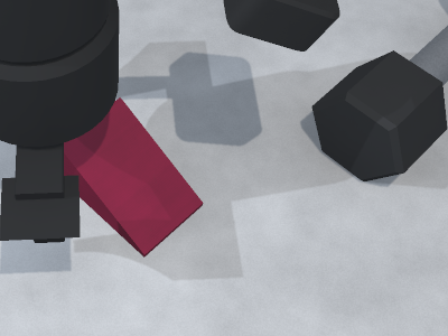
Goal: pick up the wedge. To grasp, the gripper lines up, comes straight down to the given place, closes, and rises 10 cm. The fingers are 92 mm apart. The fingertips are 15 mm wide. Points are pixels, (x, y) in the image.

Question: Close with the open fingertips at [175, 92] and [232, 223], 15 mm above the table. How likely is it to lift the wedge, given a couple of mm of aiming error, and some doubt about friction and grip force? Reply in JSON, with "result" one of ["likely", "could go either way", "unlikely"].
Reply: {"result": "unlikely"}
